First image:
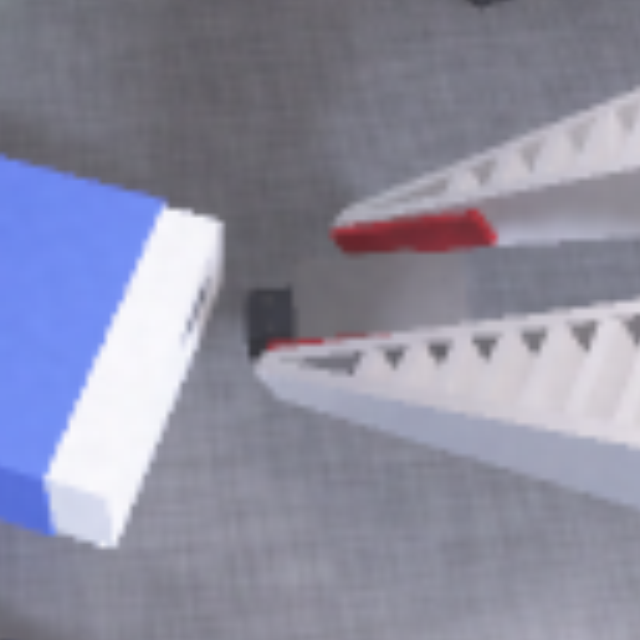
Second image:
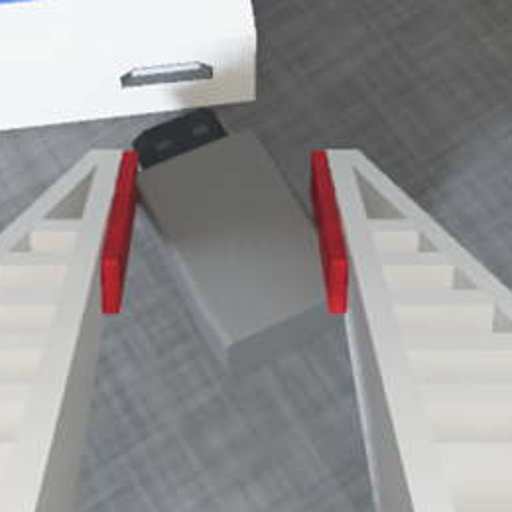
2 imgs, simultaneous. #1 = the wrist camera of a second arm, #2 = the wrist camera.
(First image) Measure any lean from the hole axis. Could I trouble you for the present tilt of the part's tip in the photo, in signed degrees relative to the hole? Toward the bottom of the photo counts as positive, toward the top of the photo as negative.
+21°

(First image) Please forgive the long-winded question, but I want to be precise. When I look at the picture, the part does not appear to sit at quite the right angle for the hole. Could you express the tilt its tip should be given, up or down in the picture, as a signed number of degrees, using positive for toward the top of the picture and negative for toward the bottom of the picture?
+21°

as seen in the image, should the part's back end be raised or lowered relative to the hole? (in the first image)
it should be lowered.

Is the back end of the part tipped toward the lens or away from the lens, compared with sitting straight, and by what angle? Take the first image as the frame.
Away from the lens, 2°

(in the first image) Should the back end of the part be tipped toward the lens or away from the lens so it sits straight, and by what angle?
Toward the lens, 2°
